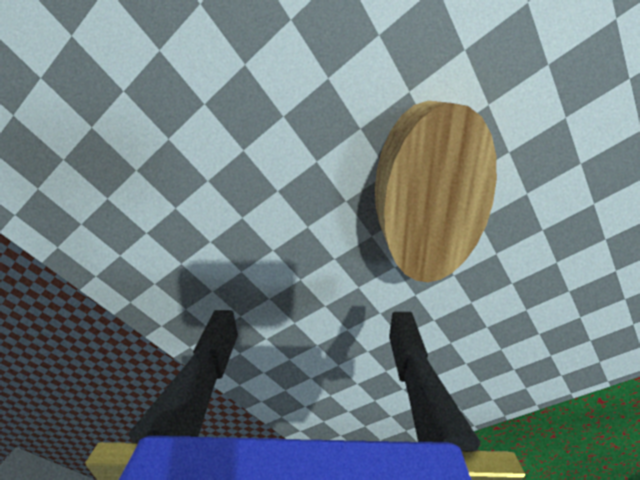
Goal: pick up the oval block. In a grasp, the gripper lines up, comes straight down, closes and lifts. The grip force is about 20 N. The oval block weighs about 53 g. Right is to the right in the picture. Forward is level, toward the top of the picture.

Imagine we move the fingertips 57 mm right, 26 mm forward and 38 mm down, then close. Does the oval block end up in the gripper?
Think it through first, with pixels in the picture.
Open fingertips: (349, 241) and (484, 241)
Their height above the table: 7 mm
Way in: clear.
The fingers overlap it by 22 mm from their tips.
Width at the pads: 39 mm
Once gripped, the pads press on it about 25° from head-on.
Weight: about 53 g
Center of mass: (427, 195), 29 mm horizontally from the middle of where it's gripped
The pads can hold that.
Answer: Yes

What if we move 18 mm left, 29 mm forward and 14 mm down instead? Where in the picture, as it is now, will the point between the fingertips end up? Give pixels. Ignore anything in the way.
(276, 257)

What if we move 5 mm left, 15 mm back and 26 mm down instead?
(305, 310)

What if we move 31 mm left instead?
(249, 322)

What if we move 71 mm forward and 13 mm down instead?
(312, 171)
